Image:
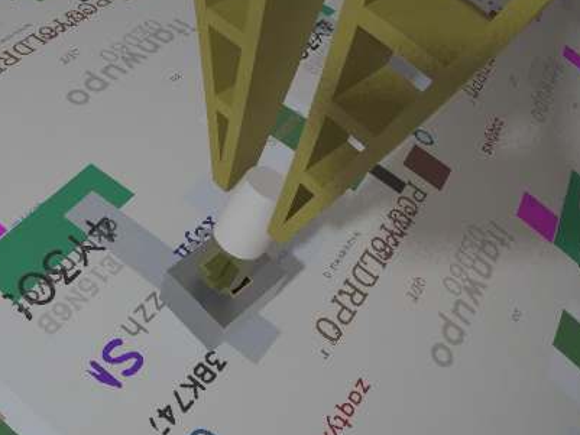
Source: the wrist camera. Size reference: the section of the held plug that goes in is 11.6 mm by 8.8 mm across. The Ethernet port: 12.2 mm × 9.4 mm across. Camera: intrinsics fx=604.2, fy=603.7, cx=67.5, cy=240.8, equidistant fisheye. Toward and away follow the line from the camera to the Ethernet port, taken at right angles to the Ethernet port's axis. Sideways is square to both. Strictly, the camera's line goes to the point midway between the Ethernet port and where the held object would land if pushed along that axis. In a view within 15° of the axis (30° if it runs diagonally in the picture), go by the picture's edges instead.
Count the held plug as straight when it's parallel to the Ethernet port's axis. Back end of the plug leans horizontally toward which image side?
Right
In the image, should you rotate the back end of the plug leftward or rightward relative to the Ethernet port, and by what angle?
Leftward, 6°
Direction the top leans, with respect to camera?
Away from the camera.
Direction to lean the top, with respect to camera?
Toward the camera.
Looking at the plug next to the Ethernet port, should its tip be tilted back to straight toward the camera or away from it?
Its tip should be tilted back away from the camera.
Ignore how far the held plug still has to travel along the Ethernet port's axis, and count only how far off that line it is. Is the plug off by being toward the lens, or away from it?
Toward the lens, 5.0 mm.
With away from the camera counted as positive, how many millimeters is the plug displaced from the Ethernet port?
-5.0 mm
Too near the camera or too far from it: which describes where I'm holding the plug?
Too near the camera.
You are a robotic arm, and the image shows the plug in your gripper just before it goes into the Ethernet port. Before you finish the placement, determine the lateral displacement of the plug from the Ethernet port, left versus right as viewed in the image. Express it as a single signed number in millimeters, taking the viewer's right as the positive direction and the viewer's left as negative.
-2.2 mm
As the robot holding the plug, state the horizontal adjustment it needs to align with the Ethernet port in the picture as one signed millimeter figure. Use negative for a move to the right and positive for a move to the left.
-2.2 mm
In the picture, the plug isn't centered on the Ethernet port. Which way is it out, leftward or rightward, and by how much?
Leftward, 2.2 mm
